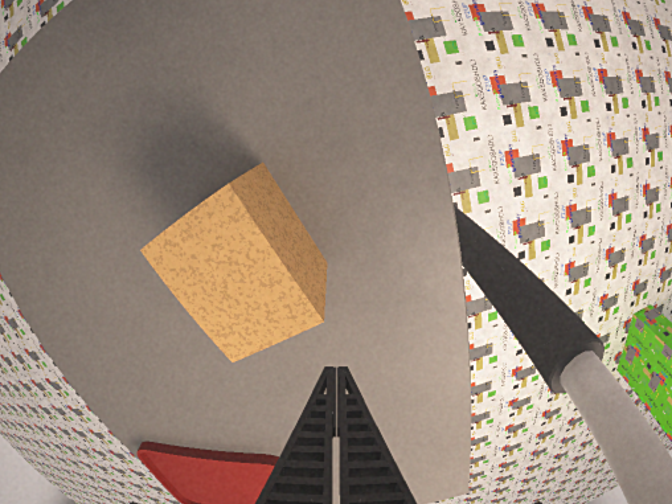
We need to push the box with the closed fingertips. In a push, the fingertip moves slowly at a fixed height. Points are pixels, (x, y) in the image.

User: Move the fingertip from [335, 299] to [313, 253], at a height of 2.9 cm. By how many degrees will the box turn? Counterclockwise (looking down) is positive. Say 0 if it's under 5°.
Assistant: 19

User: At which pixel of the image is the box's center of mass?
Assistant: [245, 257]

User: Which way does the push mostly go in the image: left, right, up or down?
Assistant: up
